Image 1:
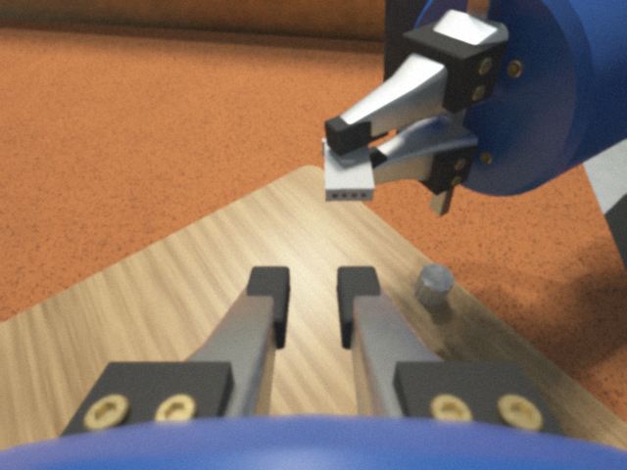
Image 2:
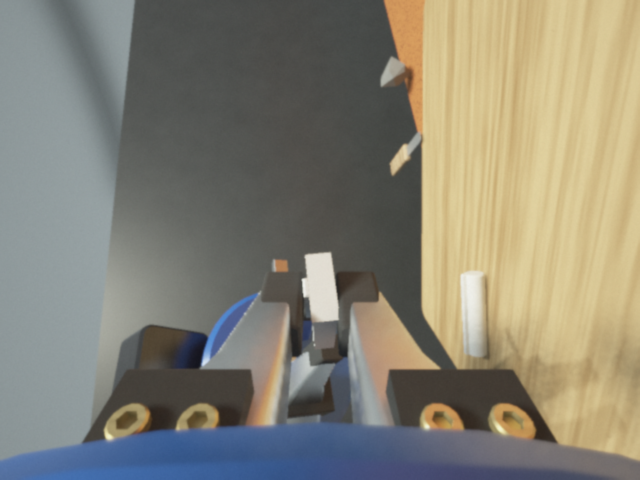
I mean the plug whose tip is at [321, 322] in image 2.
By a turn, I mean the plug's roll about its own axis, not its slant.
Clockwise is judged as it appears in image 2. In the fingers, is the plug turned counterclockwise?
yes
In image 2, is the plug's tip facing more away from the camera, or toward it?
away
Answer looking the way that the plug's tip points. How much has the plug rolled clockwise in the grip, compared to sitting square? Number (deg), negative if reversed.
-6
